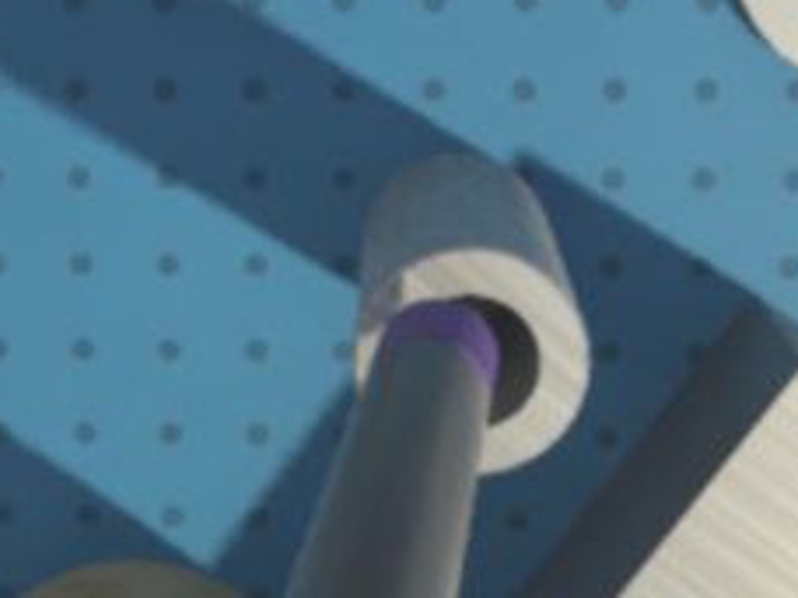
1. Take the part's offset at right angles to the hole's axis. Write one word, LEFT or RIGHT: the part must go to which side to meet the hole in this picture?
RIGHT

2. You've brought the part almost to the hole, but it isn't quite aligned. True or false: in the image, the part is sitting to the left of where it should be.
True

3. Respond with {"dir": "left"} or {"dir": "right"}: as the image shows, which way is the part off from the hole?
{"dir": "left"}

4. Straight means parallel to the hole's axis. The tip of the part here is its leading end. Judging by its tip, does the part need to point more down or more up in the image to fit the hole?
down

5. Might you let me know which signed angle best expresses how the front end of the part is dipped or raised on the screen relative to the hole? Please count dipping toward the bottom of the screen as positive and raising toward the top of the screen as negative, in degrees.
-3°

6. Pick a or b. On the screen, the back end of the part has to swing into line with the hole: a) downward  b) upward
b

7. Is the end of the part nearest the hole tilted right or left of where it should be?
right

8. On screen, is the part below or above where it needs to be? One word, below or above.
above

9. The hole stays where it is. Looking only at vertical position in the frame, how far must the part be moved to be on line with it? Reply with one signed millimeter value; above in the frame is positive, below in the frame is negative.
-3.0 mm

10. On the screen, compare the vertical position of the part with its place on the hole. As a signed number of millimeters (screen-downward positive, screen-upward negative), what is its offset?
-3.0 mm
